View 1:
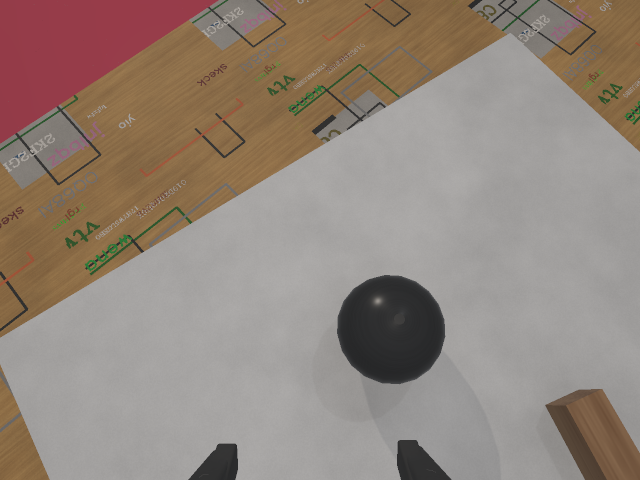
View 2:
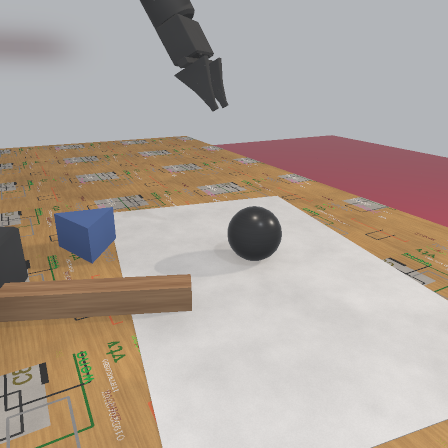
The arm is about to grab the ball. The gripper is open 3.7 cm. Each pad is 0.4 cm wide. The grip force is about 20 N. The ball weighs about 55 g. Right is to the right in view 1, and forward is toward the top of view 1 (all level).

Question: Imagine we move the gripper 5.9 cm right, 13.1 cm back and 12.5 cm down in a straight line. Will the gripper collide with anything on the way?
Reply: Yes.
